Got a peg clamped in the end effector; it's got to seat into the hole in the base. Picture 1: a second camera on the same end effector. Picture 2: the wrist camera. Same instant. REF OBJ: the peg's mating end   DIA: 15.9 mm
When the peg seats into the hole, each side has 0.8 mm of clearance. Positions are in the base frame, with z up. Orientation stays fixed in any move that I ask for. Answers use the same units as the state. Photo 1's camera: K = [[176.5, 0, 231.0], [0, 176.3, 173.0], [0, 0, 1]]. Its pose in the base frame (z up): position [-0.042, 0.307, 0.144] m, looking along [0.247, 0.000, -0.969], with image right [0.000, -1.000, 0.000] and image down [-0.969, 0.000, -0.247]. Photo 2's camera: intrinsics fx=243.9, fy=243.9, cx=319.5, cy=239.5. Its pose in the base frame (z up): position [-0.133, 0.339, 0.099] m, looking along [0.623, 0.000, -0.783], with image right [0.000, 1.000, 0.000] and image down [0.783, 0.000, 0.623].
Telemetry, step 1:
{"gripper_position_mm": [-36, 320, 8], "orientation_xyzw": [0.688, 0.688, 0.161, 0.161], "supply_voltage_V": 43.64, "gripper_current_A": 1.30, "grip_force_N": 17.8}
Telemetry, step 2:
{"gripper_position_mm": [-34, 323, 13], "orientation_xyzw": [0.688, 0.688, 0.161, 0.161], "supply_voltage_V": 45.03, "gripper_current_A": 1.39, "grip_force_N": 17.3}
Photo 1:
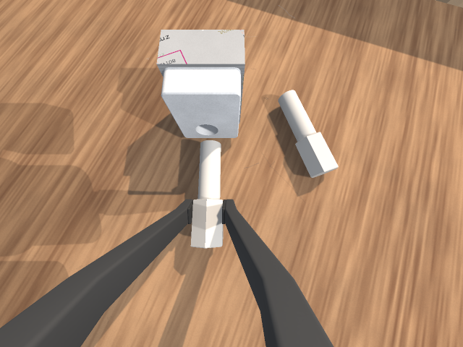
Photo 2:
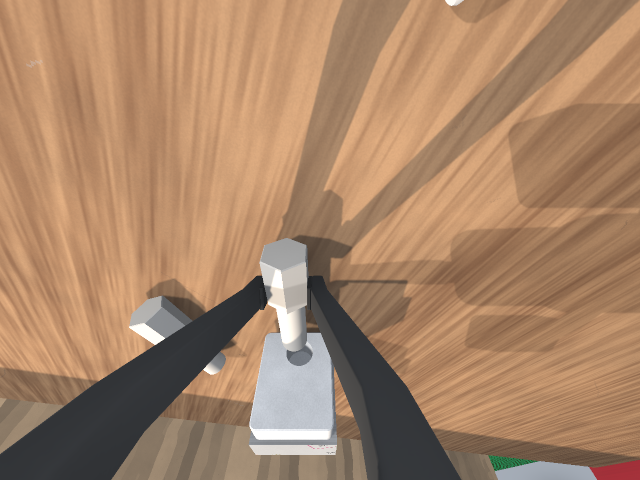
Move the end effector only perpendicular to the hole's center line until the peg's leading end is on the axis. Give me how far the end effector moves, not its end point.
[0, 3, 3]
